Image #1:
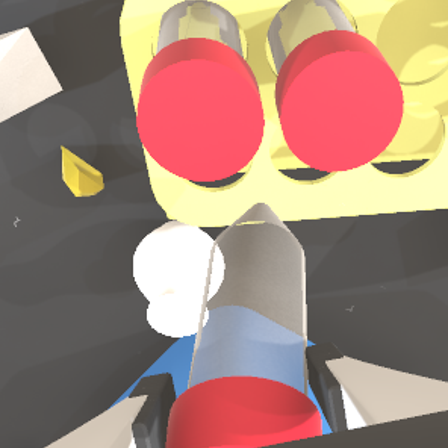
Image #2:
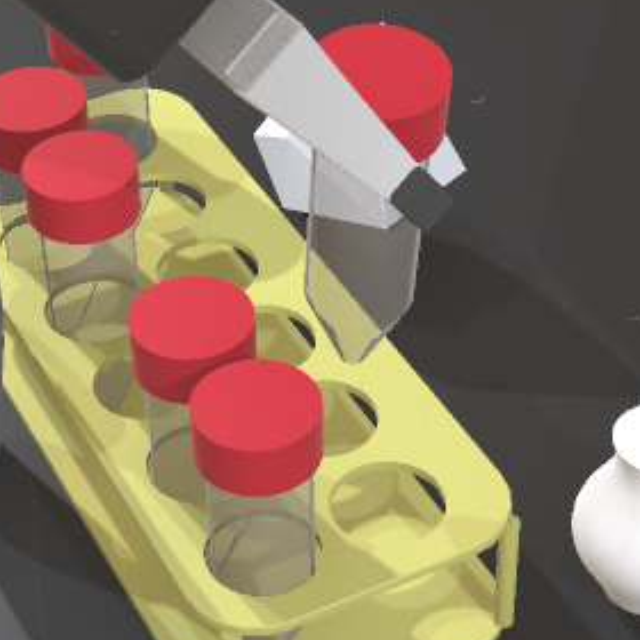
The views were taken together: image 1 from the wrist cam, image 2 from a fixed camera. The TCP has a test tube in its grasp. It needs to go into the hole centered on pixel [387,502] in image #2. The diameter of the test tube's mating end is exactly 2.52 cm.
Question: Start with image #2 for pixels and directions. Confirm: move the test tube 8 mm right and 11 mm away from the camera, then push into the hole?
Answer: No. That move goes the wrong way. Tilt the test tube's rear end 4° left and 6° away from the camera, pivoting on its tip. Move the test tube 8 mm right and 11 mm toward the camera. Then slide it straight in.
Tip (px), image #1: (260, 211)
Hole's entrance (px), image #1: (212, 155)
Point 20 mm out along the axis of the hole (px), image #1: (213, 186)
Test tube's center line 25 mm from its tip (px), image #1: (257, 266)
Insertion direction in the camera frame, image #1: [-0.12, -0.70, 0.71]
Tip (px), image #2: (352, 354)
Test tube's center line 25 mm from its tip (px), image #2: (359, 281)
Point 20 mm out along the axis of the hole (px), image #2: (388, 444)
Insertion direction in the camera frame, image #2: [0.07, 0.75, 0.66]
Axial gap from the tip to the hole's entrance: 39 mm
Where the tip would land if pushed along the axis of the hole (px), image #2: (353, 470)
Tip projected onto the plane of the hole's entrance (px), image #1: (251, 147)
